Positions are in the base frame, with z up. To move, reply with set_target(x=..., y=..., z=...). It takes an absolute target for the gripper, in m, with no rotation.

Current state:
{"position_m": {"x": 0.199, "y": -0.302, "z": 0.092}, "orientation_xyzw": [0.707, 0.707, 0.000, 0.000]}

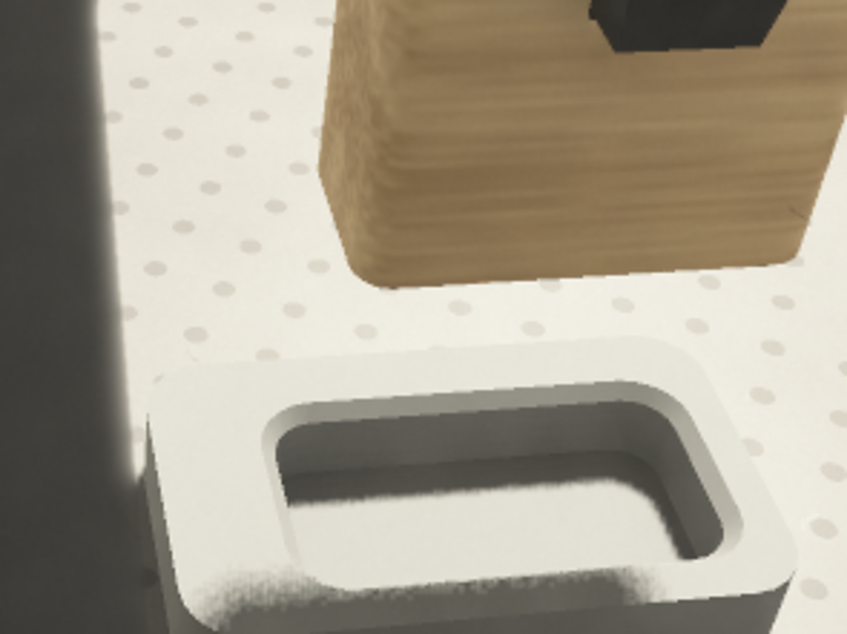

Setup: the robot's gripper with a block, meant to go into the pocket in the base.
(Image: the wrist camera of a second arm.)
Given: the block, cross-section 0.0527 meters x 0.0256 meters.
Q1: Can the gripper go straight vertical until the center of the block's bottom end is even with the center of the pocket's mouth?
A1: set_target(x=0.199, y=-0.302, z=0.049)

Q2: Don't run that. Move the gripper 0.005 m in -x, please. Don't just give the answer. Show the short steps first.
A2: Now at {"x": 0.199, "y": -0.302, "z": 0.092}
Move by {"x": -0.005, "y": 0.000, "z": 0.000}
x: 0.199 - 0.005 = 0.194
y: -0.302 + 0.000 = -0.302
z: 0.092 + 0.000 = 0.092
=> set_target(x=0.194, y=-0.302, z=0.092)
